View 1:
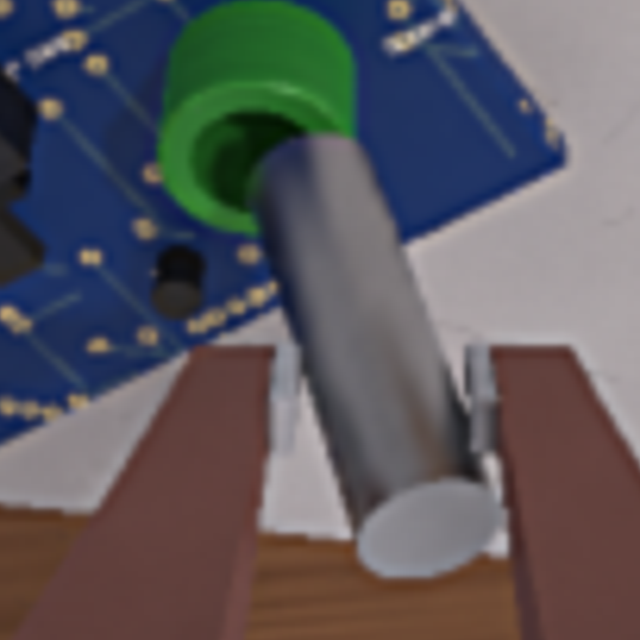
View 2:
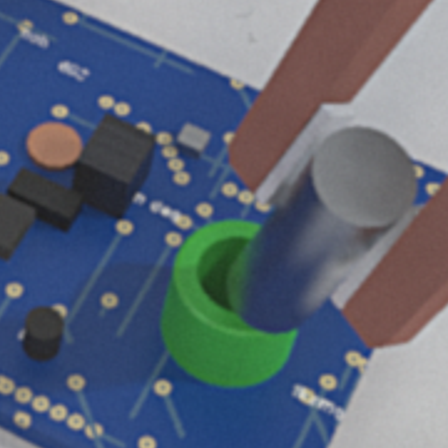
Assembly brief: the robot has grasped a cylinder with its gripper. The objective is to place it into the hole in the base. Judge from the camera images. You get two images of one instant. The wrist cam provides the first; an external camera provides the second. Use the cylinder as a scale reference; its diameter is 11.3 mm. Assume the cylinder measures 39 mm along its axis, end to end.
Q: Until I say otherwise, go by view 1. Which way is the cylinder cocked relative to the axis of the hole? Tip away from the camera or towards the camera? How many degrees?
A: Towards, 3°
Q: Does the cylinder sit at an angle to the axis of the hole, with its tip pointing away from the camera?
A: No
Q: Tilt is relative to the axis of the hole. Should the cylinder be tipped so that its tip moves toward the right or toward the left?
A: Its tip should move toward the right.
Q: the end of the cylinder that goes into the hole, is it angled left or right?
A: left
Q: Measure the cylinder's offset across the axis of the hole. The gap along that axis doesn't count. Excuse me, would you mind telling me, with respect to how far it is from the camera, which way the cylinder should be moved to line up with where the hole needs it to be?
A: Farther from the camera
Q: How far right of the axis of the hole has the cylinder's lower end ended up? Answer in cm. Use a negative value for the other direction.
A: +0.49
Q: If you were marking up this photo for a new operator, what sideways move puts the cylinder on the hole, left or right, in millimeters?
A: Left, 4.9 mm
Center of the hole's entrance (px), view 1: x=255, y=162
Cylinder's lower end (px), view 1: x=310, y=183
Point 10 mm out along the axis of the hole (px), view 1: x=250, y=237
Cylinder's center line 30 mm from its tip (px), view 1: x=400, y=443
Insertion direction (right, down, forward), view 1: [0.00, -0.65, 0.76]
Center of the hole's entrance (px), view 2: x=242, y=275
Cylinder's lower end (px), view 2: x=271, y=289
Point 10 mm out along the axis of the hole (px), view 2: x=256, y=229
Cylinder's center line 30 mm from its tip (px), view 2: x=341, y=204
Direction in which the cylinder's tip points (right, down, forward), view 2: [-0.12, 0.43, 0.89]
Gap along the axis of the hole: 0.33 cm
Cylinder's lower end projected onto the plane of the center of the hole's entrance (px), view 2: x=266, y=304
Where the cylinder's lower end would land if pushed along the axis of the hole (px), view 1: x=311, y=159
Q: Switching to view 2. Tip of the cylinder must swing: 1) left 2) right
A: 2
